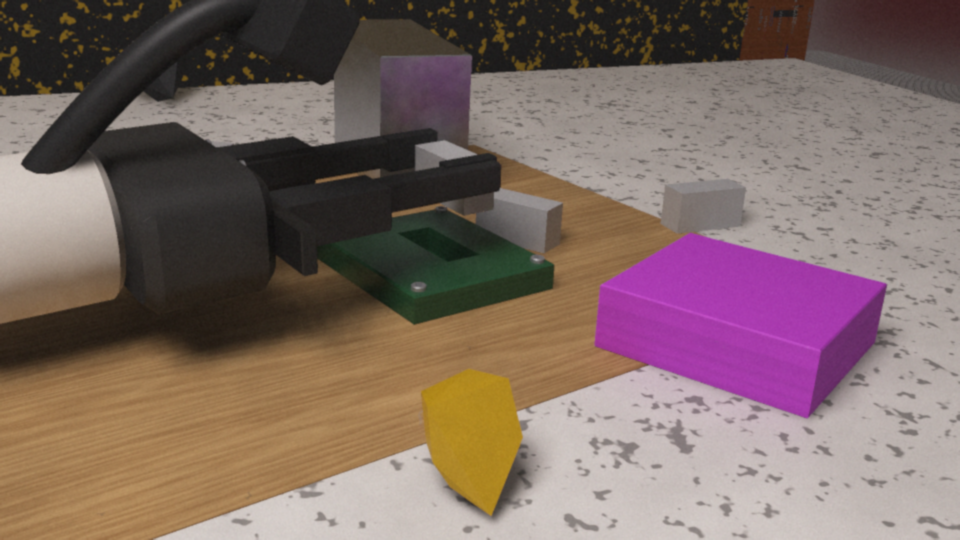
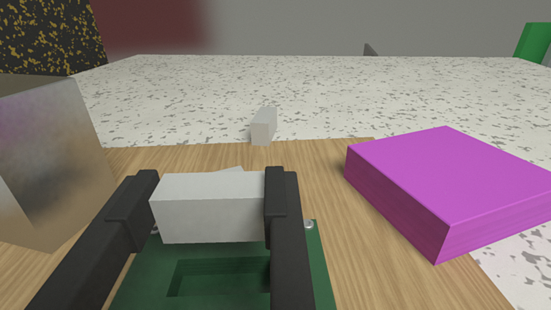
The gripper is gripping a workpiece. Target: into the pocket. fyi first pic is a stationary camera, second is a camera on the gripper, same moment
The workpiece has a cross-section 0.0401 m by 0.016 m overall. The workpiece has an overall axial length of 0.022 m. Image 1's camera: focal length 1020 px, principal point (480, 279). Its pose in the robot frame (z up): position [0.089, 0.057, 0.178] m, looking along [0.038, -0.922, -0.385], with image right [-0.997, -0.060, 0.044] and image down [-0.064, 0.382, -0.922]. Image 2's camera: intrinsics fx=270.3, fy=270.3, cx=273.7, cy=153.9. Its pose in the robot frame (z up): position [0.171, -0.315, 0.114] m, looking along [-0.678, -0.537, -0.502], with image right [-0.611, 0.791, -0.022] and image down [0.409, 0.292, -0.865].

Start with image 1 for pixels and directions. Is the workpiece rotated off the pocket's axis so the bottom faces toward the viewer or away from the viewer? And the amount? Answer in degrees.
away, 1°
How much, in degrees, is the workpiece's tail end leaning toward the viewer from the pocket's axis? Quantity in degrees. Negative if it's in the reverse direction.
1
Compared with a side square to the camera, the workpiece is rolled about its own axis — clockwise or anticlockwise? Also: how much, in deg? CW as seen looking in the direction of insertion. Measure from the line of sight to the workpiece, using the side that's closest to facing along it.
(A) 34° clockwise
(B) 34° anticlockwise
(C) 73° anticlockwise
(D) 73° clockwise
B
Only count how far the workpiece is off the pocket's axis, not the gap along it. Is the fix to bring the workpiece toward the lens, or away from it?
Toward the lens, 4.8 mm.
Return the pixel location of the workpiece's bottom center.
(453, 200)
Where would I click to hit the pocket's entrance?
(437, 243)
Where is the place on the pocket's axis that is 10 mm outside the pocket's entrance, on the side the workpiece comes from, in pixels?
(438, 223)
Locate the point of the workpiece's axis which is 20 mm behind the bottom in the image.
(454, 157)
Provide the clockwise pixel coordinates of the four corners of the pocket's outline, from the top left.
(397, 233), (428, 226), (480, 254), (447, 262)
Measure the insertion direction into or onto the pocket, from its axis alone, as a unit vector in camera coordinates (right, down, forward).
[-0.04, 0.92, 0.39]
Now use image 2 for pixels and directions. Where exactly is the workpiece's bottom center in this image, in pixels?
(218, 226)
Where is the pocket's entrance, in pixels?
(222, 275)
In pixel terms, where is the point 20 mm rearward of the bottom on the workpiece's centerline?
(211, 188)
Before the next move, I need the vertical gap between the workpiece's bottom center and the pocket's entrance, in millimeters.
19.6 mm
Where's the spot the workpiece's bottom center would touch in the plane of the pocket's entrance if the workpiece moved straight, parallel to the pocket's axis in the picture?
(224, 258)
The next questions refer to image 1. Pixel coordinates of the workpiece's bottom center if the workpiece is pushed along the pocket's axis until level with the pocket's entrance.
(452, 240)
